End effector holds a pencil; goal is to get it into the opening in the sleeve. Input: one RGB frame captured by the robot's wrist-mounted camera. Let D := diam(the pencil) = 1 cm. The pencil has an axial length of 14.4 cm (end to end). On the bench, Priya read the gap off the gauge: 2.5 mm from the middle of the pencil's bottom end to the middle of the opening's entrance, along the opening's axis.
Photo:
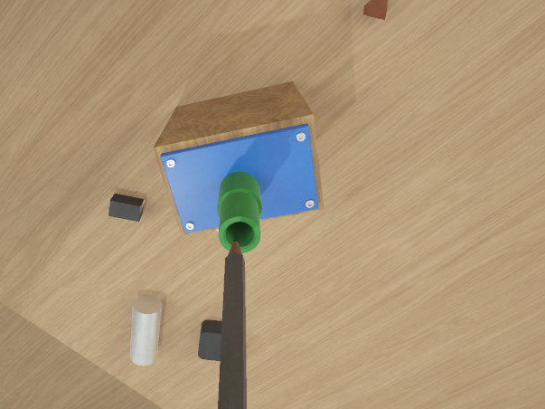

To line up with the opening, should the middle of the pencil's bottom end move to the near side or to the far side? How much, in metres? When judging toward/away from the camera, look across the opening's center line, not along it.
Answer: near side, 0.0003 m
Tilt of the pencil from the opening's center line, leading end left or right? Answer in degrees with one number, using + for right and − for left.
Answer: 0
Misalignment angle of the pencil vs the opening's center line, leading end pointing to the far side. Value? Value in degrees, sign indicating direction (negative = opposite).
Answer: -5
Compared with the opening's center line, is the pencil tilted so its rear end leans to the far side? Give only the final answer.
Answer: yes
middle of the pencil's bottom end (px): (235, 238)
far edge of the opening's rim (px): (239, 248)
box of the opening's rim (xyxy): [225, 222, 254, 247]
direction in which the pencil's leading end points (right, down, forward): [0.01, -0.59, 0.81]
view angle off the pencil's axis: 36°
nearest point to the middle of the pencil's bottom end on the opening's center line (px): (239, 237)
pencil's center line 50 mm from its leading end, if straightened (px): (234, 299)
